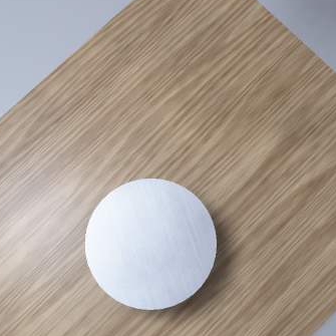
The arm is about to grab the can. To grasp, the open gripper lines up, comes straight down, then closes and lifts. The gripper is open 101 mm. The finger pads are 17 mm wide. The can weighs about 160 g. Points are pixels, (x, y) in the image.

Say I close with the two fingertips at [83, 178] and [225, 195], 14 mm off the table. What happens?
It slips out as the fingers close.
